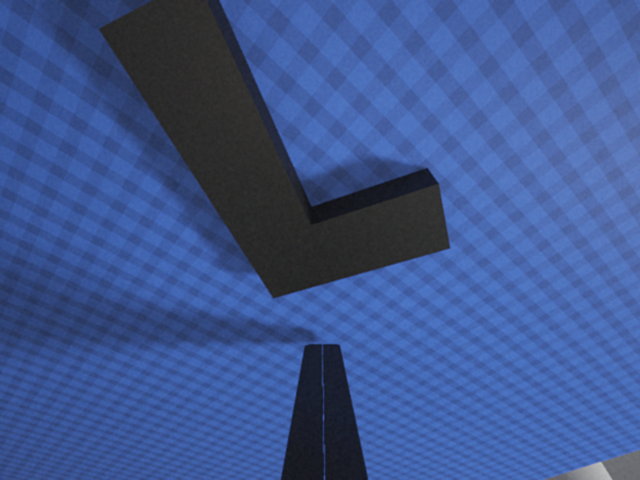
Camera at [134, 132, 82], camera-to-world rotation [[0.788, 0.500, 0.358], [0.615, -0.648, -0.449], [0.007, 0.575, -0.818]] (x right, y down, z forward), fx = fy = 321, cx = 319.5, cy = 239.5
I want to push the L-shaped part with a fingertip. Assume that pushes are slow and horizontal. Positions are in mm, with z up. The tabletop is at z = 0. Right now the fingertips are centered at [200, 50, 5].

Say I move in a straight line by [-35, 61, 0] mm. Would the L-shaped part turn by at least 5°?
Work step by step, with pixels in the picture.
The push goes from [322, 348] to [359, 182].
In the picture, it goes mostly up.
The center of mass is at [292, 192].
The push's line passes right of the center of mass.
Pushing up, right of the center of mass, turns it counterclockwise.
Answer: Yes

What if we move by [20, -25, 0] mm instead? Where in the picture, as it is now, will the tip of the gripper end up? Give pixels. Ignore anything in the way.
[322, 393]

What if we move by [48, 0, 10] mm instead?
[414, 413]
